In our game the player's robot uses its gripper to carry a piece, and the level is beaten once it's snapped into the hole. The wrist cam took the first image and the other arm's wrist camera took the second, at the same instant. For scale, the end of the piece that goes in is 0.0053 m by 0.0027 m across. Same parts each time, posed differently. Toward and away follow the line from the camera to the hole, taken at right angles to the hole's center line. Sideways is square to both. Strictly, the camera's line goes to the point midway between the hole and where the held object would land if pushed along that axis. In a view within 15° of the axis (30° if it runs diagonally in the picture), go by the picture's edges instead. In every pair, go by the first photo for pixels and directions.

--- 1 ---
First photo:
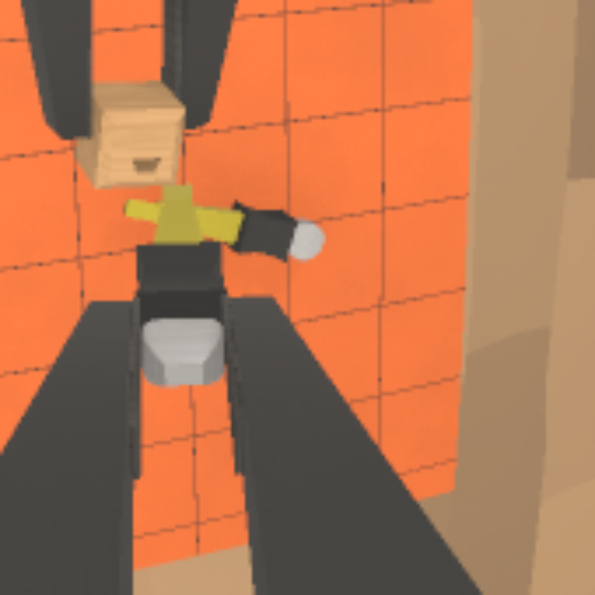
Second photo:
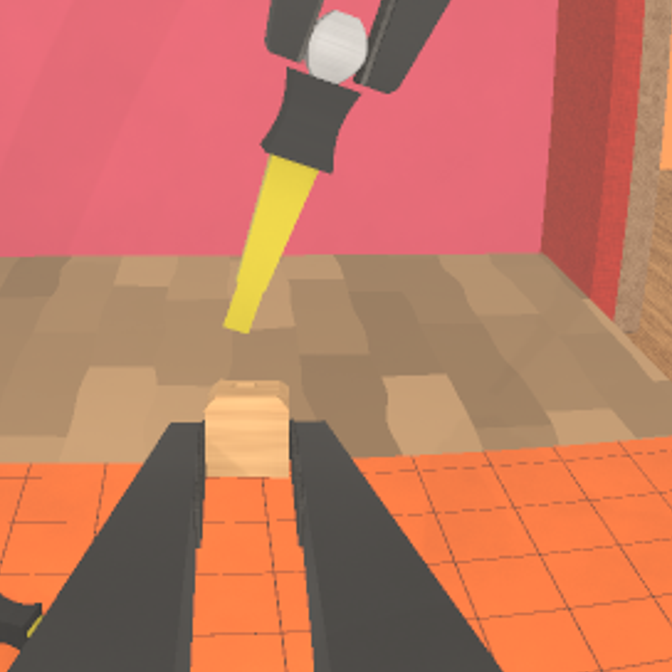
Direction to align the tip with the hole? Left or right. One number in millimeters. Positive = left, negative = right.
1.7

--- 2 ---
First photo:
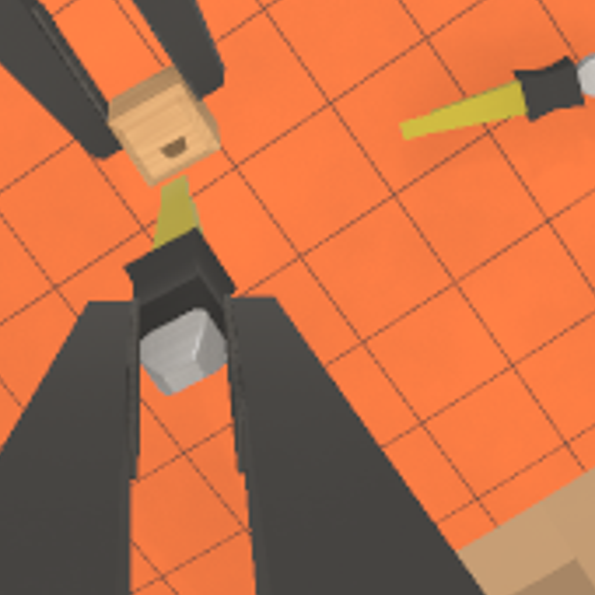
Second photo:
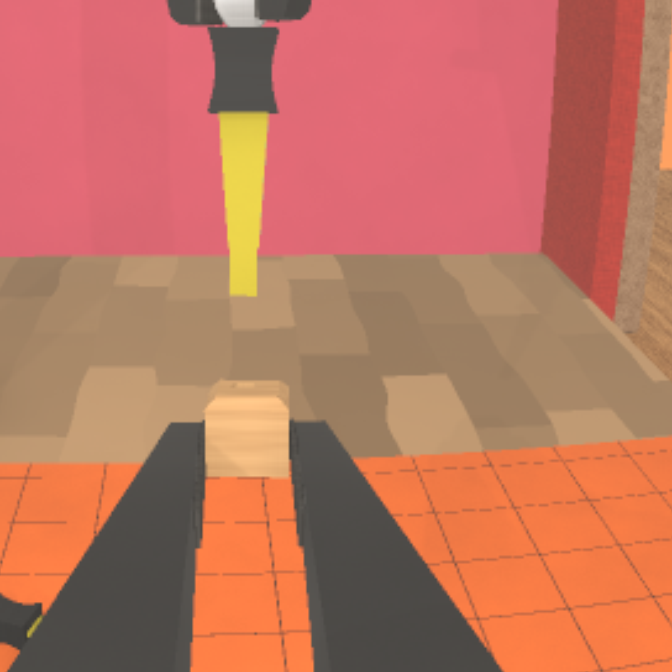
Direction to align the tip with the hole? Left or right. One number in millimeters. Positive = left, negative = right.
0.1
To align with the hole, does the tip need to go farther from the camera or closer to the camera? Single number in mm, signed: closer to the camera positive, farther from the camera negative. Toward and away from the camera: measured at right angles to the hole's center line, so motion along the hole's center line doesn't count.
0.0

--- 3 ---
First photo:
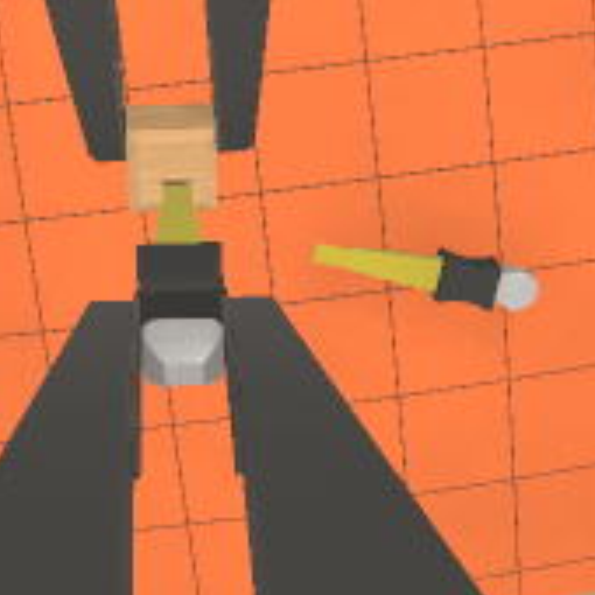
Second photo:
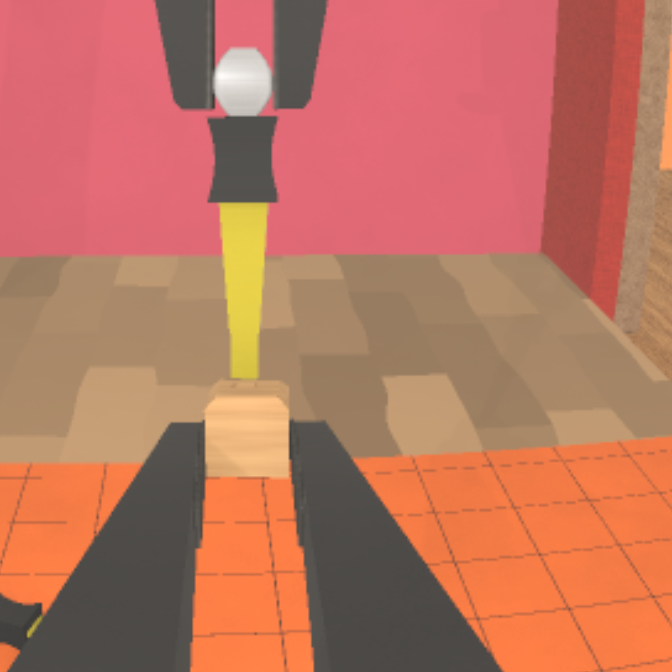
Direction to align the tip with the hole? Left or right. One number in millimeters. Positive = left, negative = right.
0.0
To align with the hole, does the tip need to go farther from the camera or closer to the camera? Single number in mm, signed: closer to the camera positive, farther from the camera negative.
0.0

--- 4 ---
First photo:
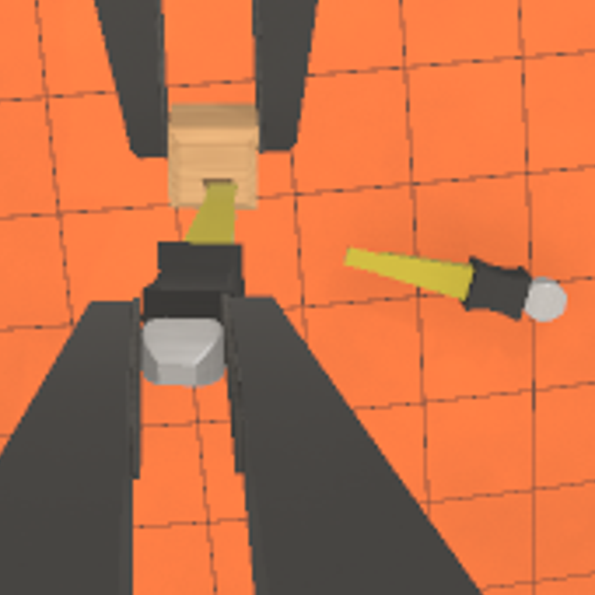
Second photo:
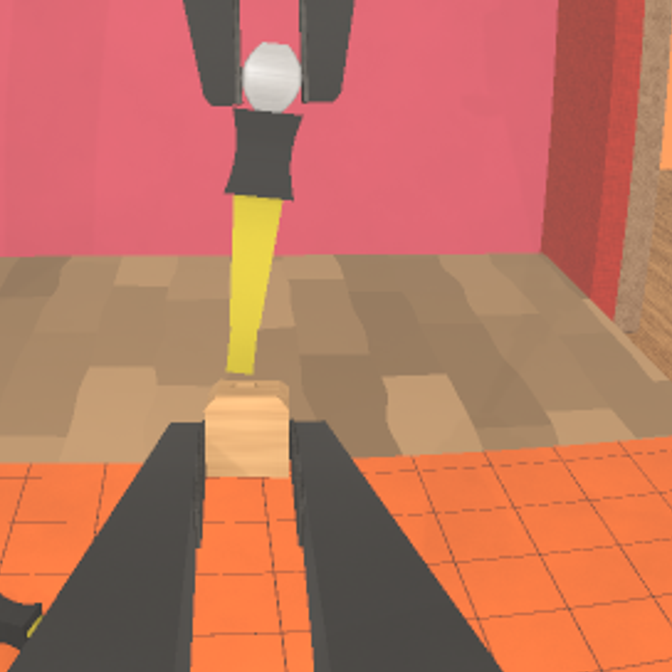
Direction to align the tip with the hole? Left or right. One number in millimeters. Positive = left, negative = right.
1.1
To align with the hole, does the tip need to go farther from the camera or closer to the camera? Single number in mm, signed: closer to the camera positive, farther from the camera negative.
-0.5

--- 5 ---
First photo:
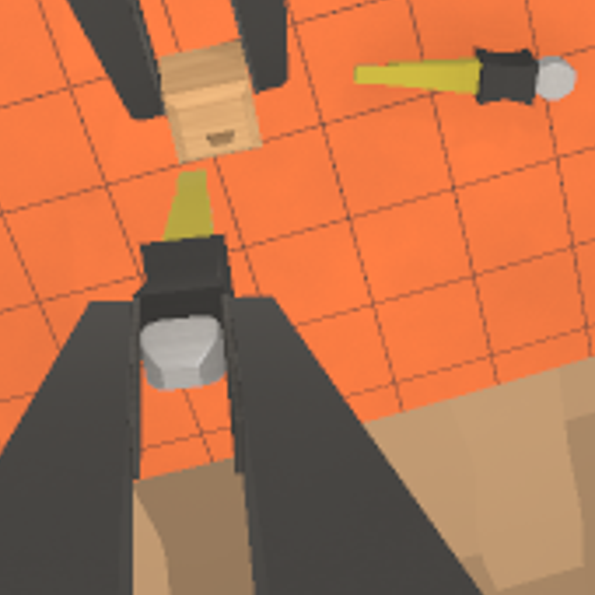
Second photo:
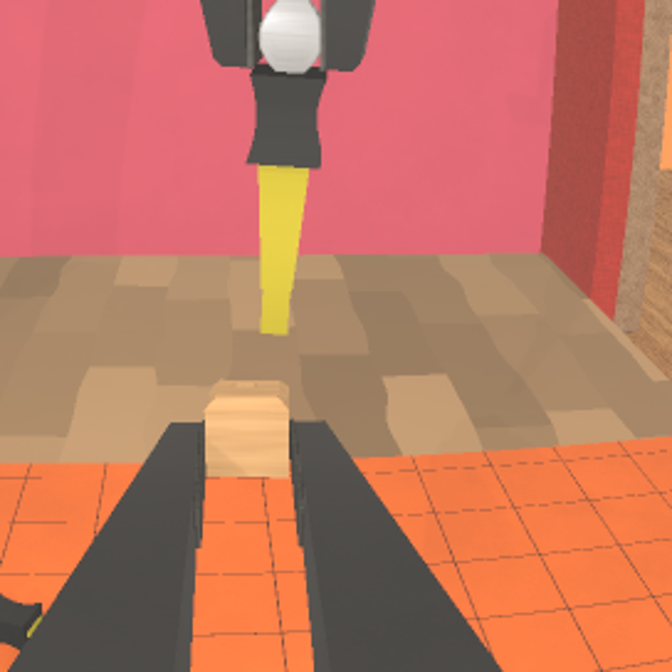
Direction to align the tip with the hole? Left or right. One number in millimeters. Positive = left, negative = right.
-6.0
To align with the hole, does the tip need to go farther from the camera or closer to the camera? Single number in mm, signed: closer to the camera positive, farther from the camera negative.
-0.7
